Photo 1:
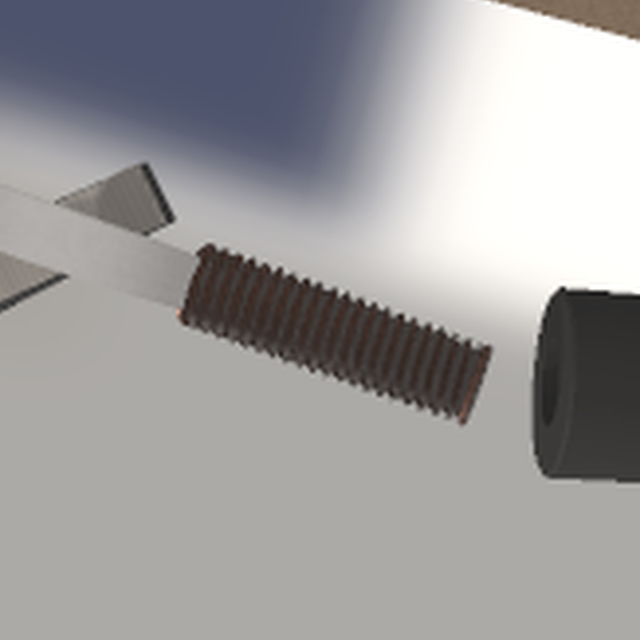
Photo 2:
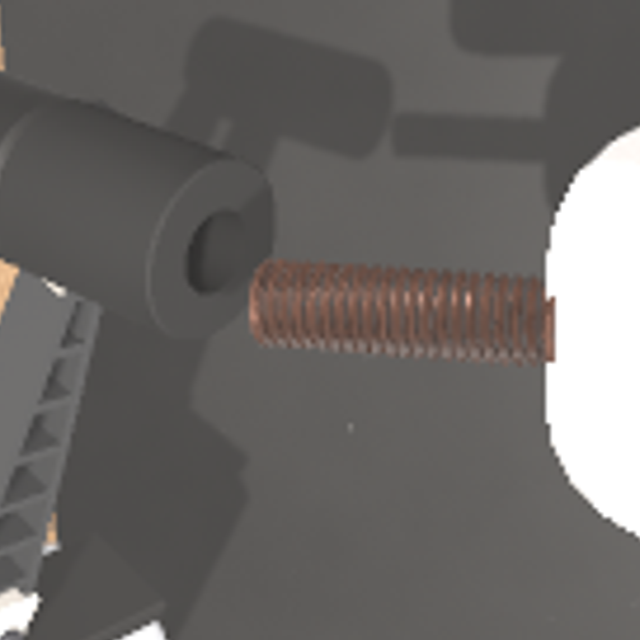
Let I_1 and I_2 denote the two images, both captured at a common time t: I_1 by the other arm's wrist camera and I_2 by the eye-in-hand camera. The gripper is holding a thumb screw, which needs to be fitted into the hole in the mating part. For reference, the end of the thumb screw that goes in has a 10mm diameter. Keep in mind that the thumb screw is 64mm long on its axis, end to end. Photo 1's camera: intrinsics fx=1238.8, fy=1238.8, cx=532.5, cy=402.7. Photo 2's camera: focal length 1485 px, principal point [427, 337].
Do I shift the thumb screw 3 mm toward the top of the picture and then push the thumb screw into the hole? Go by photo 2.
No. Swing the thumb screw's rear end 17° toward the bottom of the picture and 10° to the near side, pivoting on its leading end. Then make that move, and slide it straight in.
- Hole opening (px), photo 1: [550, 382]
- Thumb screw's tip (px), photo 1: [478, 386]
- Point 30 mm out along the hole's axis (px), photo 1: [283, 363]
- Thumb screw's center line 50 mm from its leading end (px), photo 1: [57, 233]
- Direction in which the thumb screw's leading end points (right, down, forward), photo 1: [0.94, 0.34, -0.01]
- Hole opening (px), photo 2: [216, 252]
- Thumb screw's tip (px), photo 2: [265, 302]
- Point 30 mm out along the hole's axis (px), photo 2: [432, 340]
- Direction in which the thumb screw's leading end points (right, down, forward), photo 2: [-0.95, -0.07, 0.29]
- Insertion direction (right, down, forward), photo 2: [-0.82, -0.33, 0.47]
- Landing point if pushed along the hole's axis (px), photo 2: [207, 277]
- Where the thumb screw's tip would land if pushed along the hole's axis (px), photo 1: [554, 391]
